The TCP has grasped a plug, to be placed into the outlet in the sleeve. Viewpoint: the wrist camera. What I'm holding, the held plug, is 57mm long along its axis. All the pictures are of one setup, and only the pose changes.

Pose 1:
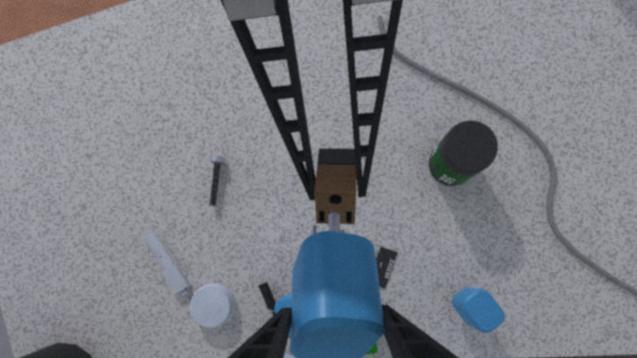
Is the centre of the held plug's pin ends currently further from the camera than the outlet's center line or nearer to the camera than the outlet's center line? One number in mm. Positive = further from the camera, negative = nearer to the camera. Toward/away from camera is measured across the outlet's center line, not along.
-1

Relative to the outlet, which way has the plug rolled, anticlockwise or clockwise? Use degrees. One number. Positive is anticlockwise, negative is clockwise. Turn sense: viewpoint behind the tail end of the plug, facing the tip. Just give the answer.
-16.2

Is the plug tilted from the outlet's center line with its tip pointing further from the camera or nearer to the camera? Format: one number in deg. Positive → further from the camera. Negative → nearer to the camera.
-3.4

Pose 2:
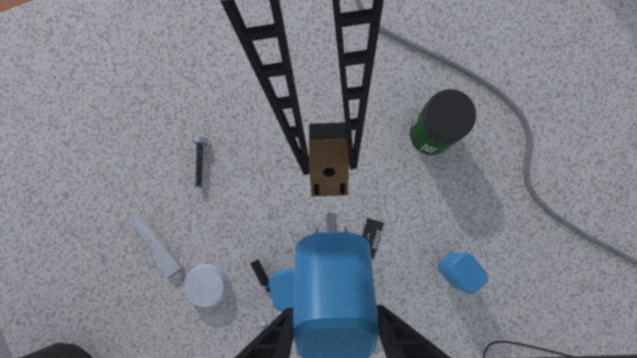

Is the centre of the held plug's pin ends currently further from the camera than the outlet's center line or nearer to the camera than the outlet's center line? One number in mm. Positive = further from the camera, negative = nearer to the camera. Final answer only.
0

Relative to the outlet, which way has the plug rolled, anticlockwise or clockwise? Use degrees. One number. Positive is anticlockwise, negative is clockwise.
0.0

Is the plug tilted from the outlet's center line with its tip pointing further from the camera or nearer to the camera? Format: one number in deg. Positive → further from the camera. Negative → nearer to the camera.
0.0

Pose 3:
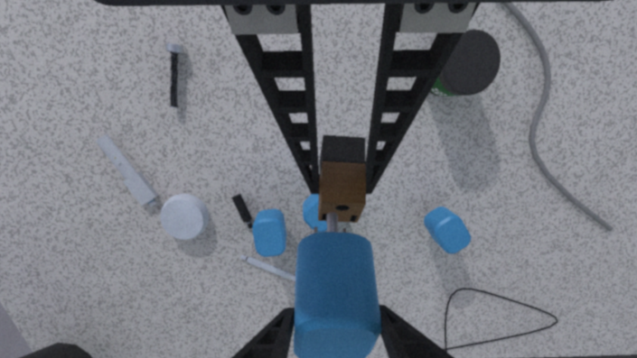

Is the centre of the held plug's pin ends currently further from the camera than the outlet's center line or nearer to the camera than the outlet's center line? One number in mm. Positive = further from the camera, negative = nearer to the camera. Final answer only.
+3

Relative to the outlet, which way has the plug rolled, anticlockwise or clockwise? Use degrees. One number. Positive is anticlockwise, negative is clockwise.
-0.9

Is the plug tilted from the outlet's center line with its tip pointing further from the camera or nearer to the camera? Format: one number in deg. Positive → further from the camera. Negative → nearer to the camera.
+18.8

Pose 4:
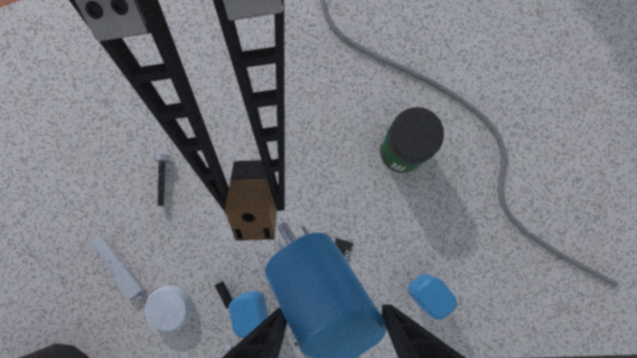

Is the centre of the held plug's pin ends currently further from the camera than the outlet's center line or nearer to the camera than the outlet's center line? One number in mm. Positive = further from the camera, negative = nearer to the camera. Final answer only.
-4

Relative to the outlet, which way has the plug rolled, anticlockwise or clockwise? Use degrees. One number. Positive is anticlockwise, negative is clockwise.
+19.9

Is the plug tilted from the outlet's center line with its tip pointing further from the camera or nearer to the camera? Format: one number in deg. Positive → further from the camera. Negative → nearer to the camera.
+5.0

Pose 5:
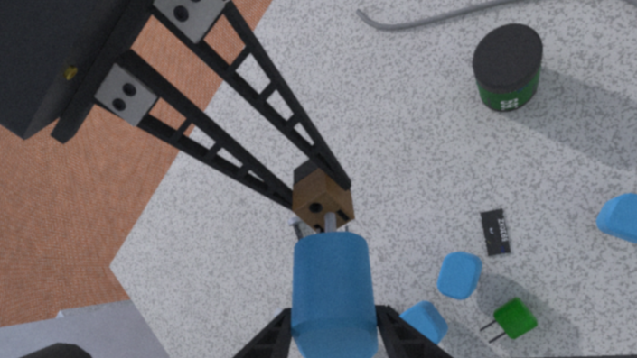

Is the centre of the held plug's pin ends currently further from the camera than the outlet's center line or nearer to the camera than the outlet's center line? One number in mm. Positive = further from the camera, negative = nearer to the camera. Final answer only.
+4

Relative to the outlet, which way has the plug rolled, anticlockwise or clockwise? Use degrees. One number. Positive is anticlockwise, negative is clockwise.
-30.5

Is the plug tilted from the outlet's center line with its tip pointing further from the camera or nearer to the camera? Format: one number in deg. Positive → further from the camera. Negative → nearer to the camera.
-7.7

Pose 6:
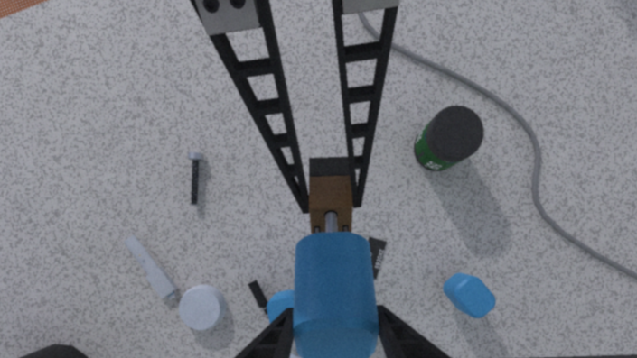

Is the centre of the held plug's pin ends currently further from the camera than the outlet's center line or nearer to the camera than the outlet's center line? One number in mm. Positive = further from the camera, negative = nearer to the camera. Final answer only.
0

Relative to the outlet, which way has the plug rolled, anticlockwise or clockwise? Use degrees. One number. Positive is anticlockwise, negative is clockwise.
0.0

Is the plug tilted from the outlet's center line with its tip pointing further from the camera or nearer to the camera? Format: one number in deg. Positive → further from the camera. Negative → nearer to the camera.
0.0

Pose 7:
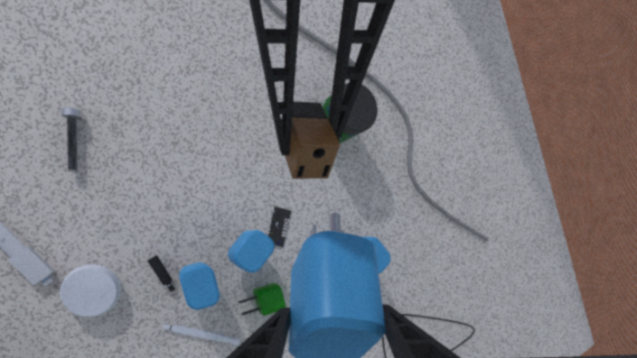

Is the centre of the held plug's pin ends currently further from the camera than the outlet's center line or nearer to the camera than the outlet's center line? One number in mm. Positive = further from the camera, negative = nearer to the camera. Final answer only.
+7

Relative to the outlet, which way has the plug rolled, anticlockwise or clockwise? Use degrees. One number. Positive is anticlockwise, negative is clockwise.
-3.0

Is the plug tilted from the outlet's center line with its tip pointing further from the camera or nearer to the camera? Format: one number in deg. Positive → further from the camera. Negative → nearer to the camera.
+7.4

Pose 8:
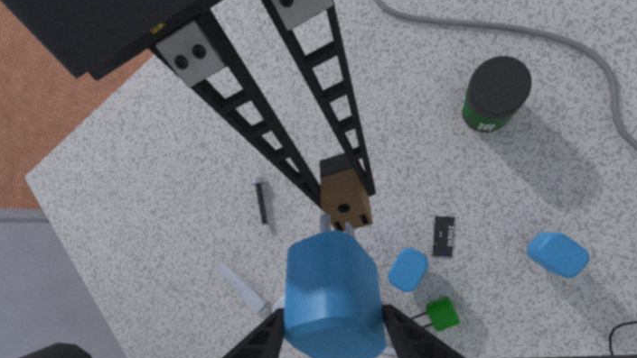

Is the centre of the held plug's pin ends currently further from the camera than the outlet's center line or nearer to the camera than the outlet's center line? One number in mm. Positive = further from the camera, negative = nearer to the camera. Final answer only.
-6

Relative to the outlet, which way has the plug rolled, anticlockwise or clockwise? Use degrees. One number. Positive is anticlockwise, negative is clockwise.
+8.6

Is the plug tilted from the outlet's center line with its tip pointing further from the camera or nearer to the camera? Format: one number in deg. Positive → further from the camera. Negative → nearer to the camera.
-0.2
